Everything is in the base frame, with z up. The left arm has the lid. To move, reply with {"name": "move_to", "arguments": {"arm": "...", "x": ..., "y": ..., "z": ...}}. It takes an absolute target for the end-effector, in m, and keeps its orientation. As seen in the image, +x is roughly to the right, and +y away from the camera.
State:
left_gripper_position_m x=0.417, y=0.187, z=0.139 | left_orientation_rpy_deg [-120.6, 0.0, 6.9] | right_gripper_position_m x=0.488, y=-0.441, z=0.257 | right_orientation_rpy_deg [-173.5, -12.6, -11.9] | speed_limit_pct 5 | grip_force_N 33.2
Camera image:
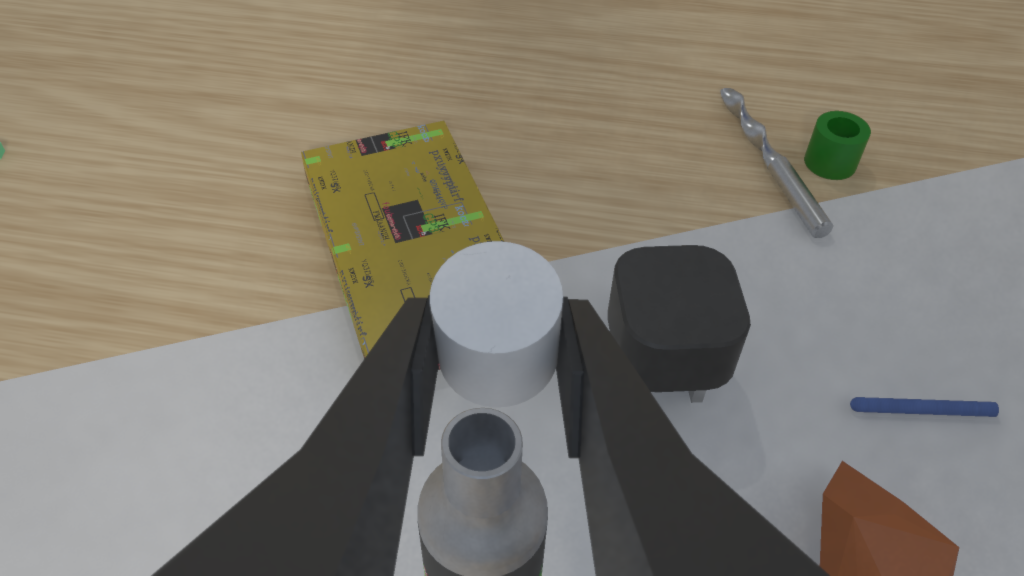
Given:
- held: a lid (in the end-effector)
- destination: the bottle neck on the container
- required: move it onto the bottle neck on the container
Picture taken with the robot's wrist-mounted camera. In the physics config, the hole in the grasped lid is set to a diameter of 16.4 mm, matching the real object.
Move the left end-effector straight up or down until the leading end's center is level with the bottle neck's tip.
{"name": "move_to", "arguments": {"arm": "left", "x": 0.417, "y": 0.187, "z": 0.114}}
